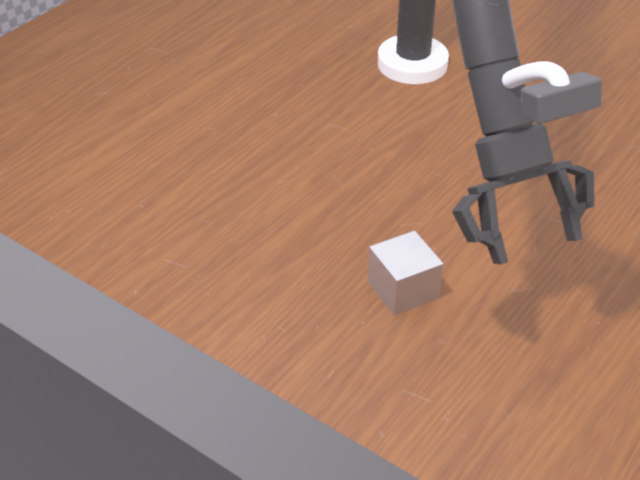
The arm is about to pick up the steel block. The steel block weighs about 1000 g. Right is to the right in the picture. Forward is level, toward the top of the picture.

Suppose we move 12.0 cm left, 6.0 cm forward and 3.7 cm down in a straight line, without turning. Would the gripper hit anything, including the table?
No
